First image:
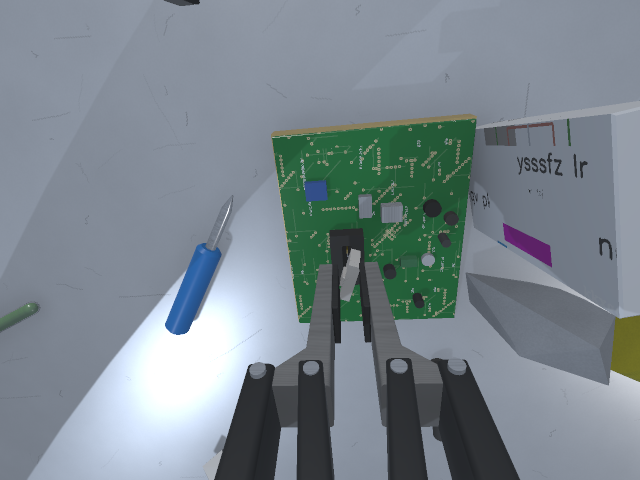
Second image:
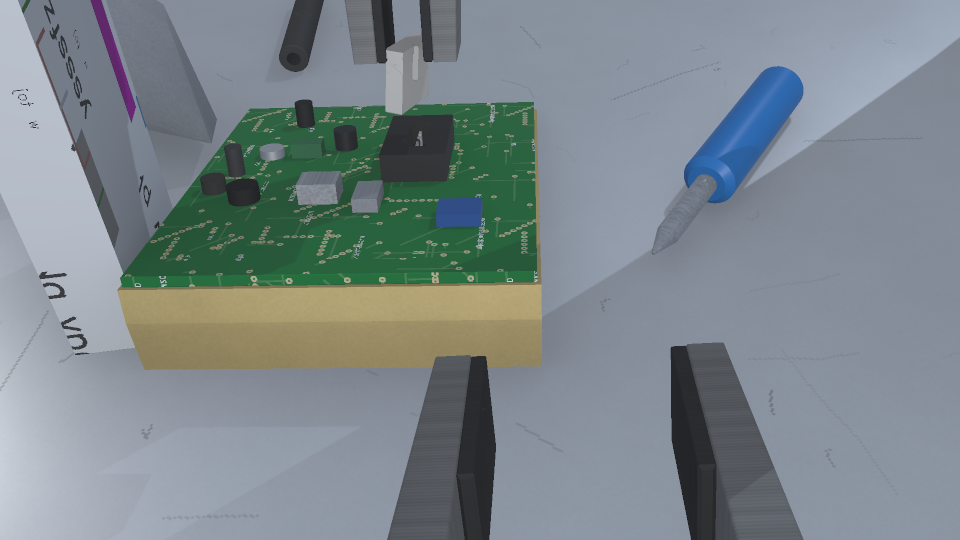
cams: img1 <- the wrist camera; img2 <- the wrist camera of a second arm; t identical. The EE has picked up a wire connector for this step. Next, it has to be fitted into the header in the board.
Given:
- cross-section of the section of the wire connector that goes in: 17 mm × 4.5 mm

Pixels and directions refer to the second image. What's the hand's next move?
Tilt the wire connector's tail end 5° left, pivoting on its leading end. Roll it 18° counterclockwise, as seen from its tail end. Move the wire connector 2.0 mm right and 3.9 mm away from the camera. Then push it straight in.
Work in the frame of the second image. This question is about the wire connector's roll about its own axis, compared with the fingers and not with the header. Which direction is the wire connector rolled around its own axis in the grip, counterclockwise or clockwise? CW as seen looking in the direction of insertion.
Clockwise
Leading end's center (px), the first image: x=351, y=264
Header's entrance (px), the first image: x=347, y=261
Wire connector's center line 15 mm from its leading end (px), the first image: x=349, y=282
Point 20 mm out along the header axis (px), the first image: x=349, y=284
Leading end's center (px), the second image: x=407, y=104
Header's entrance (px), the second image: x=417, y=133
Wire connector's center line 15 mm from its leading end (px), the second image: x=408, y=46
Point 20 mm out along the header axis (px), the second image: x=412, y=59
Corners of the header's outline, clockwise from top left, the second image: x=411, y=122, x=430, y=122, x=424, y=146, x=404, y=146
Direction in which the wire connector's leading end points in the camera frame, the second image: [-0.06, 0.87, 0.48]
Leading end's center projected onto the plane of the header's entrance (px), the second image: x=410, y=139
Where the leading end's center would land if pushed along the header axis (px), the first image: x=350, y=254
